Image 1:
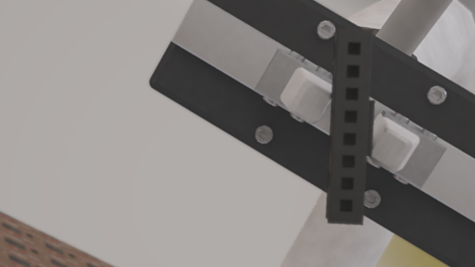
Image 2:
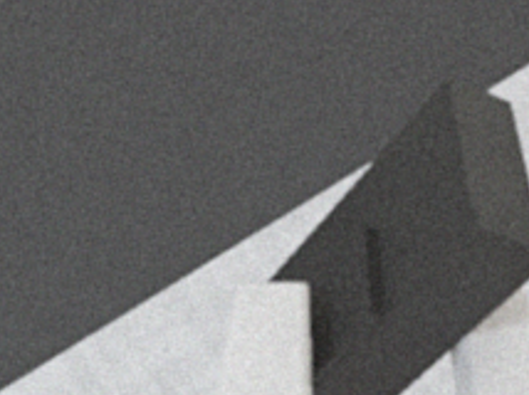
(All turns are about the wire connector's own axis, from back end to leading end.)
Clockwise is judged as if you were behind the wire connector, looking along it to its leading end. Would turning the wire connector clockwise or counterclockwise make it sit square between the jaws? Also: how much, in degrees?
29° counterclockwise
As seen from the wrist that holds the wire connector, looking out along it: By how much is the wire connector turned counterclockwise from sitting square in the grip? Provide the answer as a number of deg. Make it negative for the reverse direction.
-29
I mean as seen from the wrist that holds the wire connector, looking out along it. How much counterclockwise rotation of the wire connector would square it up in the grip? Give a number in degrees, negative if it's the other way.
29
